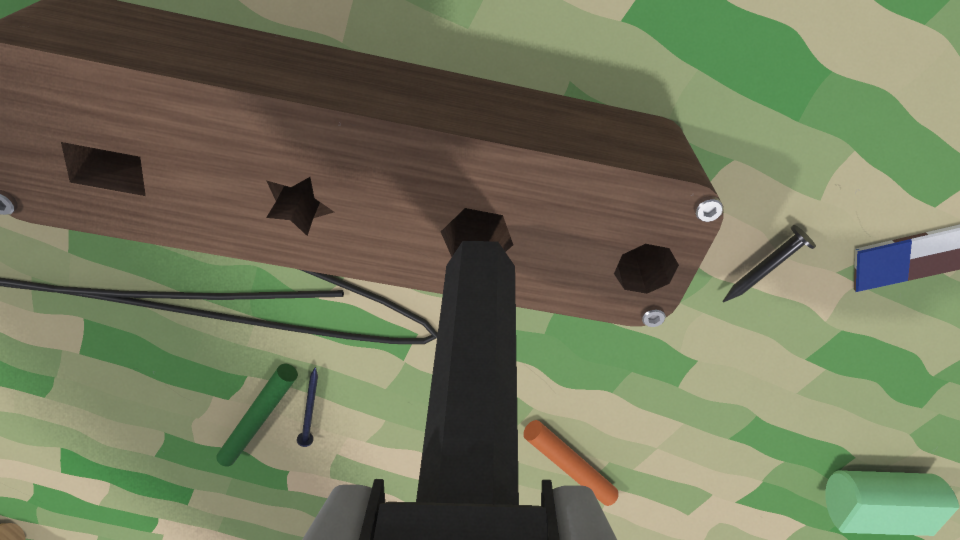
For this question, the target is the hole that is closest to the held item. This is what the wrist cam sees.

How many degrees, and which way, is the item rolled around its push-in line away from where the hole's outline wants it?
12.5° counterclockwise.

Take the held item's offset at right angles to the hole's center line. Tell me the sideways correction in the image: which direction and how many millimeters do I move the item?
Left, 1 mm

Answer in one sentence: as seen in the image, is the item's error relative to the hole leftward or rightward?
Its error is rightward.

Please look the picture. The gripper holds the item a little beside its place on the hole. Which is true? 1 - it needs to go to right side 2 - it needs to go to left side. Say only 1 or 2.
2

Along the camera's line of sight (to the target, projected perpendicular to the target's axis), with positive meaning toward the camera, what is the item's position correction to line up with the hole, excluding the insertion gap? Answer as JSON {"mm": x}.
{"mm": -1}
